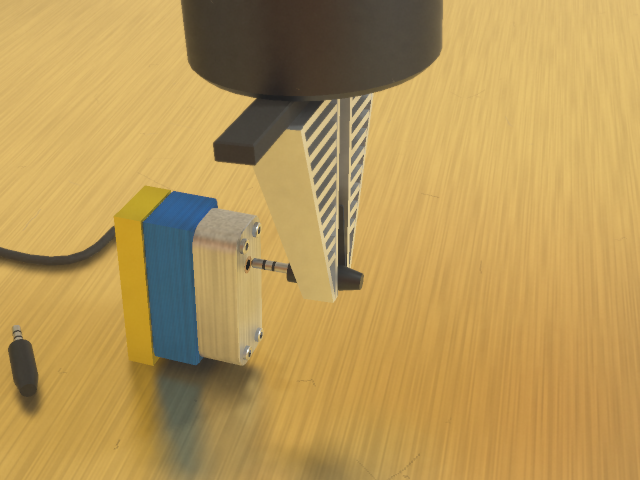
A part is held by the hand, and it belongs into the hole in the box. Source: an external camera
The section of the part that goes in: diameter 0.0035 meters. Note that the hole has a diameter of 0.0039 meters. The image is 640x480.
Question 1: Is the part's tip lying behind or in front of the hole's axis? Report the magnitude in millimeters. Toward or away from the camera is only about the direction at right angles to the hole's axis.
Behind, 0.8 mm
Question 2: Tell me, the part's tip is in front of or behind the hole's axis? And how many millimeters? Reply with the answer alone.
Behind, 0.8 mm
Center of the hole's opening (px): (247, 264)
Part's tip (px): (252, 262)
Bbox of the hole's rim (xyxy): [245, 259, 250, 270]
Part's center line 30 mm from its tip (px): (334, 277)
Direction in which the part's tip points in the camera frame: [-0.96, -0.16, 0.23]
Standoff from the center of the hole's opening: 1.2 mm
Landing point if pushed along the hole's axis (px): (249, 261)
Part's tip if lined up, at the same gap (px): (251, 265)
